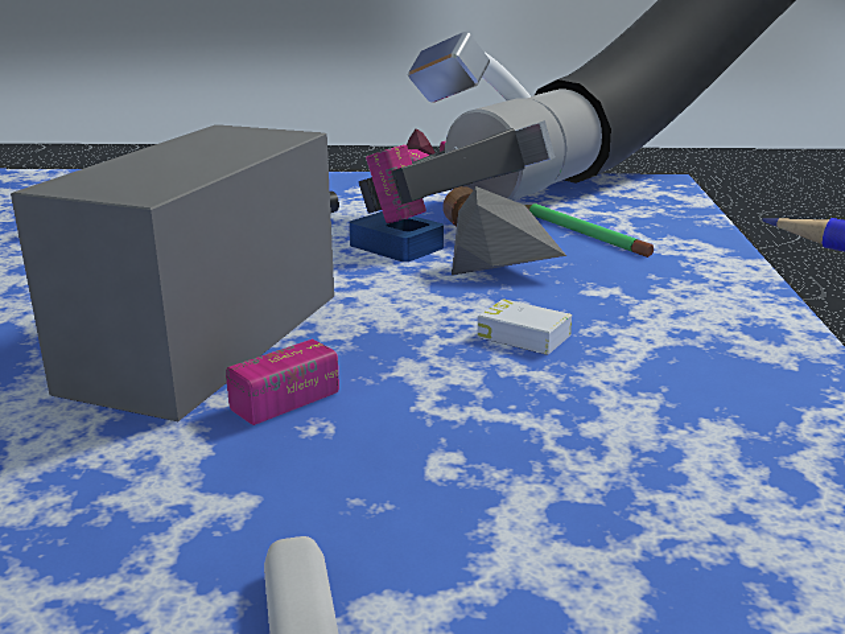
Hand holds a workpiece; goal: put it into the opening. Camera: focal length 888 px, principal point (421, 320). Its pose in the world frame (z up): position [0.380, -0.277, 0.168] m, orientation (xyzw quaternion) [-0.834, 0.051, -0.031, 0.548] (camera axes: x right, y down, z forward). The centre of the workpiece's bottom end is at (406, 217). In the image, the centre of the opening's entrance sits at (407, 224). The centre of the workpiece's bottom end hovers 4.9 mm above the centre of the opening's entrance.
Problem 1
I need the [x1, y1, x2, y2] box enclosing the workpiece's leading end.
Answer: [386, 211, 427, 224]
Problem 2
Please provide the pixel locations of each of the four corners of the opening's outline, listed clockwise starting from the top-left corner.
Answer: (383, 225), (406, 217), (432, 224), (408, 232)
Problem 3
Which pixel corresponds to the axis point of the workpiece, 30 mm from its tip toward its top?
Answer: (391, 167)
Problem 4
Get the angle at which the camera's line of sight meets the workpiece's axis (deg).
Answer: 87°
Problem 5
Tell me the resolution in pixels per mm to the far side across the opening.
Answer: 0.5
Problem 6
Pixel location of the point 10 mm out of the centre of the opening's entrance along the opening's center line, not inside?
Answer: (407, 208)
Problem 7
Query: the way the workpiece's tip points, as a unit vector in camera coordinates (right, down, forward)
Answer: [0.29, 0.94, 0.16]
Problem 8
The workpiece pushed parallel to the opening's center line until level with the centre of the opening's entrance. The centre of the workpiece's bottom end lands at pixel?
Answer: (406, 225)
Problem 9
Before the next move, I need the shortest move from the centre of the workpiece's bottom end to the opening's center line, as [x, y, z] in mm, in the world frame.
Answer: [0.8, 1.6, 0.0]
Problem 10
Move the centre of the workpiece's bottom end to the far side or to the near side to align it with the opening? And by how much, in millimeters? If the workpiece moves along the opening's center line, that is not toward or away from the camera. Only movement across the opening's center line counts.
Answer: Hard to tell from this view: somewhere between 2 mm to the near side and 9 mm to the far side. A closer look or another angle would help.
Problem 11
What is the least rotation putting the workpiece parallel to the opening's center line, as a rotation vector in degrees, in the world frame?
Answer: [15, 15, 0]
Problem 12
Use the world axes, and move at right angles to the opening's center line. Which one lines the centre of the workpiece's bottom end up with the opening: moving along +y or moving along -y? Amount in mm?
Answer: Can't tell exactly from this view: probably between 1 mm -y and 10 mm +y. A closer look or another angle would help.
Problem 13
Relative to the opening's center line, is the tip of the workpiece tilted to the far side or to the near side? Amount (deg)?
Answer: near side, 14°
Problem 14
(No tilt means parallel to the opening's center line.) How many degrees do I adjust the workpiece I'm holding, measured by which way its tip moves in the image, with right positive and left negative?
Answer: -17°
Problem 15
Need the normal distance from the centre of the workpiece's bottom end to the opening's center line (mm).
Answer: 2 mm
